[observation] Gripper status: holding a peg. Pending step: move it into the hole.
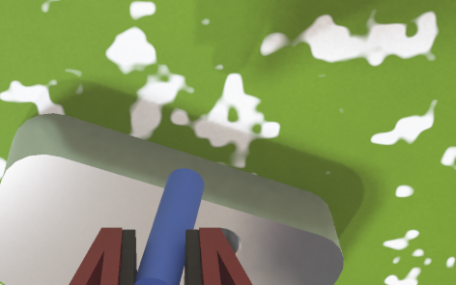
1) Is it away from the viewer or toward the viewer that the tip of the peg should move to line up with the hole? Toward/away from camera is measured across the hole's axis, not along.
away

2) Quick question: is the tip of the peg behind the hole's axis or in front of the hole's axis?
in front

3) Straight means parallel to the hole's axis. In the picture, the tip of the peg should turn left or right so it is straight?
left
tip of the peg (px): (185, 184)
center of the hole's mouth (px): (217, 246)
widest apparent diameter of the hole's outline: 43 px
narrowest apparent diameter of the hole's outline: 33 px
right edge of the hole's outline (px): (239, 244)
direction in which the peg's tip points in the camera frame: [0.19, -0.68, 0.71]
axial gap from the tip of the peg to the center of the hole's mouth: 9.7 mm
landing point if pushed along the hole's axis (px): (184, 155)
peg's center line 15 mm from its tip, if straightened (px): (187, 235)
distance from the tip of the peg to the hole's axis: 24.0 mm
